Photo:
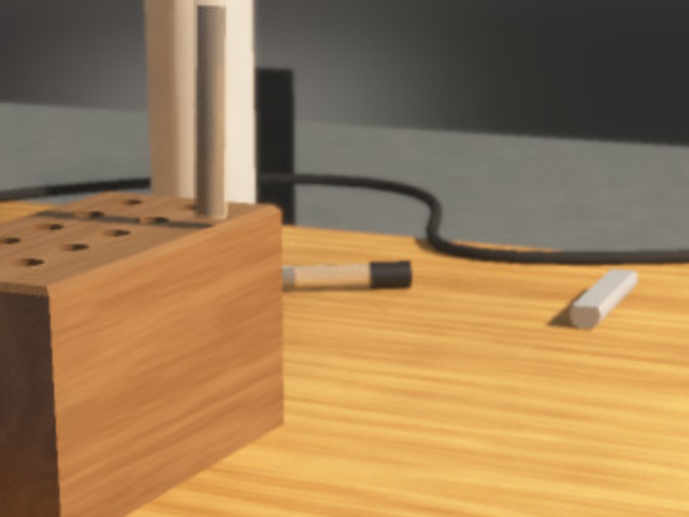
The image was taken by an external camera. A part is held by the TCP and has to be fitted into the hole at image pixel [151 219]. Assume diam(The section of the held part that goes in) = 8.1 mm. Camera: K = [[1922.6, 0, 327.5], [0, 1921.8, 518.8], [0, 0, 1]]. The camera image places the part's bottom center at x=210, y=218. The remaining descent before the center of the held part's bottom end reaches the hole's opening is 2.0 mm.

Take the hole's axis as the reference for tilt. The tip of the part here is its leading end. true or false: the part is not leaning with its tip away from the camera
true
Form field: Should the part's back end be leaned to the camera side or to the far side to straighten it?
The back end should be leaned 8.8° to the camera side.
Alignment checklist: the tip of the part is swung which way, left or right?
left
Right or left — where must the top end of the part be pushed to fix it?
It must be pushed to the left.
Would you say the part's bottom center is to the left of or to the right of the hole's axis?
Right
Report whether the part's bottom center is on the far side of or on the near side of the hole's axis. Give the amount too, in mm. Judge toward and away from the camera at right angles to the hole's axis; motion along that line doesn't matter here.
Hard to tell from this view: somewhere between 17 mm to the near side and 6 mm to the near side. I'd look again from closer, or from another side.
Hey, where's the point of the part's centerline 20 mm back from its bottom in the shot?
x=210, y=134
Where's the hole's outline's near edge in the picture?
x=151, y=223
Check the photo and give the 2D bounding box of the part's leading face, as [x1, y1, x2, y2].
[195, 218, 224, 219]
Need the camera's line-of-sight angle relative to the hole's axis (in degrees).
79.5
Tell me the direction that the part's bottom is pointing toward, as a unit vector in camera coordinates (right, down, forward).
[-0.02, 0.98, 0.18]
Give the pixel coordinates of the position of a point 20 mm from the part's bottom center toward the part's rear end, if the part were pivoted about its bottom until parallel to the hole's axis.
x=207, y=135
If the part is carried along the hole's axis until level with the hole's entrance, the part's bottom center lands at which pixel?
x=210, y=226
